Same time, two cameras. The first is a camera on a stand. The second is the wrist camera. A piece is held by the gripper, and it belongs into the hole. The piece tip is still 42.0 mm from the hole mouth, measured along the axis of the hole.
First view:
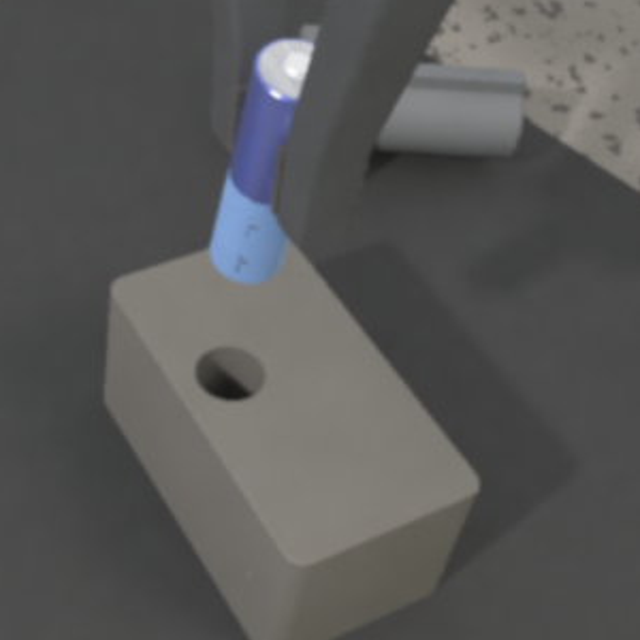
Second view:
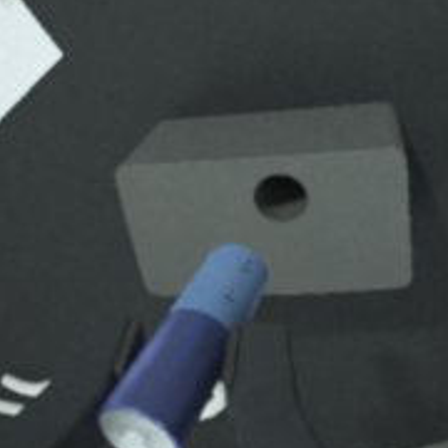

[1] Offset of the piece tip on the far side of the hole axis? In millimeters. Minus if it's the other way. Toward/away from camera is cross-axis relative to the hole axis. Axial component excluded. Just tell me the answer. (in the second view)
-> -2.1
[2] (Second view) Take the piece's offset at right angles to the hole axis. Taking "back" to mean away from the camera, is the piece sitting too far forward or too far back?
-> too far forward
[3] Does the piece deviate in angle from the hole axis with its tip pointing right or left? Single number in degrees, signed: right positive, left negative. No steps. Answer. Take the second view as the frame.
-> 8
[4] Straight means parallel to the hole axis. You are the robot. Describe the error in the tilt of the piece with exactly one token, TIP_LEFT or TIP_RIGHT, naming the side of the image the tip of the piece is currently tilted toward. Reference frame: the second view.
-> TIP_RIGHT
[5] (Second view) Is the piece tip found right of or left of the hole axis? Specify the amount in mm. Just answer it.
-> left, 5.1 mm
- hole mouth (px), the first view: [230, 373]
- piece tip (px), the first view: [246, 254]
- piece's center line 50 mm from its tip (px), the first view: [298, 68]
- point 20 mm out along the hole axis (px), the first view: [240, 312]
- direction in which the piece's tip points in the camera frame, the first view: [-0.14, 0.52, 0.84]
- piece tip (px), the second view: [238, 270]
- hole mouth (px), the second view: [280, 198]
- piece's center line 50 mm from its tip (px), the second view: [136, 438]
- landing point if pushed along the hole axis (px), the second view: [265, 187]
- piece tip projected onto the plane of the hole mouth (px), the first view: [223, 391]
